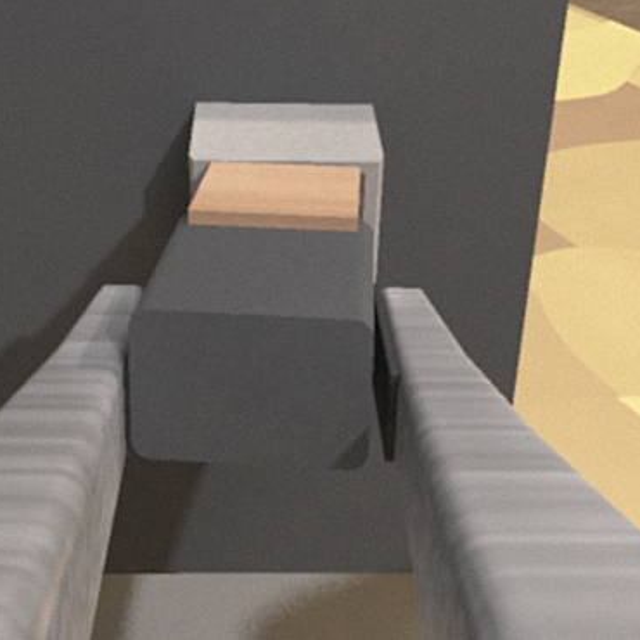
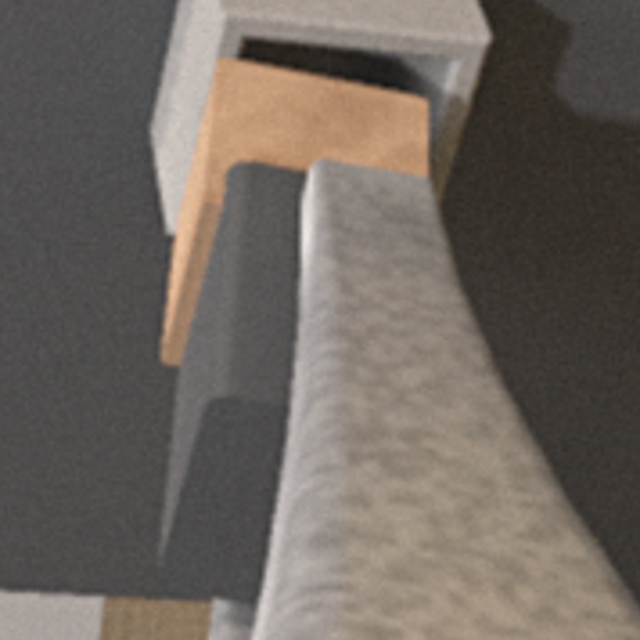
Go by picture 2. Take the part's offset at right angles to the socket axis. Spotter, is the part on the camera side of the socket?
Yes

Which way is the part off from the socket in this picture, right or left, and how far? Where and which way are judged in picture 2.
Left, 2.1 mm

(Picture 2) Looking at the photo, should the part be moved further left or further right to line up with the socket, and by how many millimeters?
Further right, 2.1 mm

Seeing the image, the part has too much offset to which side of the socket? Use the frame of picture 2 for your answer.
The left

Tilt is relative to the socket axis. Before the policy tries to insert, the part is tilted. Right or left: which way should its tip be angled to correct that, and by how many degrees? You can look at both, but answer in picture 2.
Left, 11 degrees
